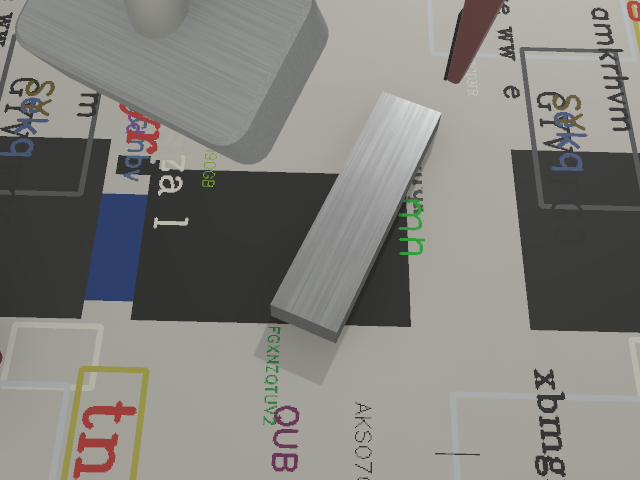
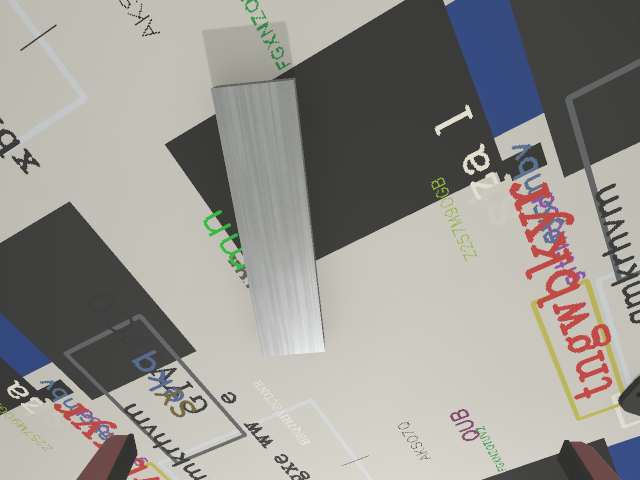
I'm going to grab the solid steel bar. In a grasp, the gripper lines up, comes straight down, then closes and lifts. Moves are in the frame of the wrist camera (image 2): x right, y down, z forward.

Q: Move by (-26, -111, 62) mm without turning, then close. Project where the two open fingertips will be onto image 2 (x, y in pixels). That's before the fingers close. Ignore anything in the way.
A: (140, 66) and (398, 75)

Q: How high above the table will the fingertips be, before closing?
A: 5 mm

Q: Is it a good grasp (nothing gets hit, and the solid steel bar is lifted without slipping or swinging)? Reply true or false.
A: false

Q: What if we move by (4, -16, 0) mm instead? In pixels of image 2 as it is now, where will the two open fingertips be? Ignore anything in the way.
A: (154, 371) and (577, 378)

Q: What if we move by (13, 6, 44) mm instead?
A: (232, 395) and (522, 400)
